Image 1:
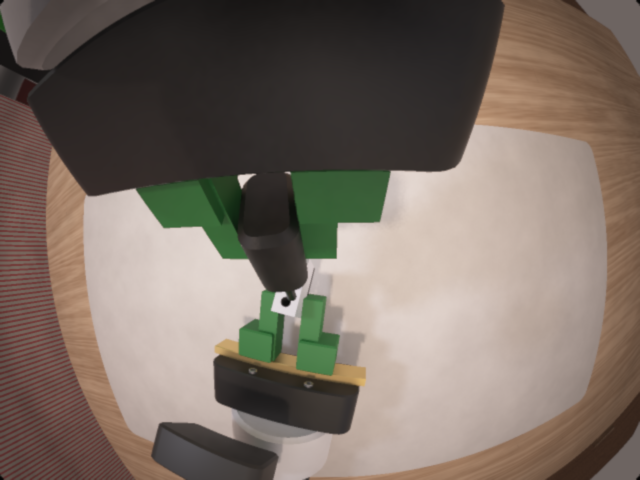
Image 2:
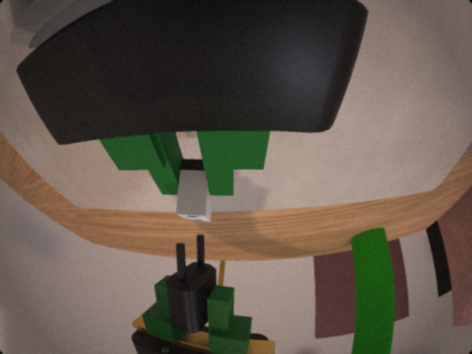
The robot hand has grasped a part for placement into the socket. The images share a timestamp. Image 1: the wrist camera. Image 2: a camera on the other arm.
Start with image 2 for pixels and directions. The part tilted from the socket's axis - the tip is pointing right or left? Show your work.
Tip at (191,238)
50 mm back along its center line: (195,315)
If it were straight, that would be at (190,327)
The difference has a component of 5.1 px right
At about 1.79 px/mm, that's 5.1 / 1.79 = 2.8 mm
Its back end leans asin(2.8 / 50) = 3° that way, so its tip points left
Final answer: left

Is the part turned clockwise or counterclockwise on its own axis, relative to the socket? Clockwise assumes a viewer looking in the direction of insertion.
counterclockwise

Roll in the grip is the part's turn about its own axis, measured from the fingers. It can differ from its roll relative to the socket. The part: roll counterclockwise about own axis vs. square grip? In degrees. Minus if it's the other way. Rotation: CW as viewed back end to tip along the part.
+9

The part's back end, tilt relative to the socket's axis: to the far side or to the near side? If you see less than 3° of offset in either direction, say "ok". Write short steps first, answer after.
If it were straight, the part would be seen about 92° from end-on
It's seen about 107° from end-on
Its back end leans 107 - 92 = 15° to the far side, so its tip points to the near side
Final answer: far side

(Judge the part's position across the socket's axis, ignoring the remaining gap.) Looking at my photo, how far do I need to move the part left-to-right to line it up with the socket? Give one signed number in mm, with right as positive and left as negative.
+1.8 mm

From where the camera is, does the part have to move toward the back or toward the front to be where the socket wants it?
front

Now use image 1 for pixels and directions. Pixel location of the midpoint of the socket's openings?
(290,284)

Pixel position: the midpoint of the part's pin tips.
(290,278)

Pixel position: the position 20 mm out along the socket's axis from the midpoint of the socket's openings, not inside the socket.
(280,276)

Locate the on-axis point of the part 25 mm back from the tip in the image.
(281,250)

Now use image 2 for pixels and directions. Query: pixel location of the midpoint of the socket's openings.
(195,218)

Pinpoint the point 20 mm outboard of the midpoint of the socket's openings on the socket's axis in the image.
(194,257)

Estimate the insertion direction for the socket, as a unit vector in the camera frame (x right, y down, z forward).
[0.02, -0.95, 0.32]

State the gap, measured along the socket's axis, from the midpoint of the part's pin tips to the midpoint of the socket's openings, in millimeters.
10.5

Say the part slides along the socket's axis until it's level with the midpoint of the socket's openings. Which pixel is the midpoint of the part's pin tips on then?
(192,218)

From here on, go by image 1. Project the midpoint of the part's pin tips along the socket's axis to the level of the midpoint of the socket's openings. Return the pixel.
(294,282)

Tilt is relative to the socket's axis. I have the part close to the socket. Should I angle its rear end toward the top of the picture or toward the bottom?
Bottom

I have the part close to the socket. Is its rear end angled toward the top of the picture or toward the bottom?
Top
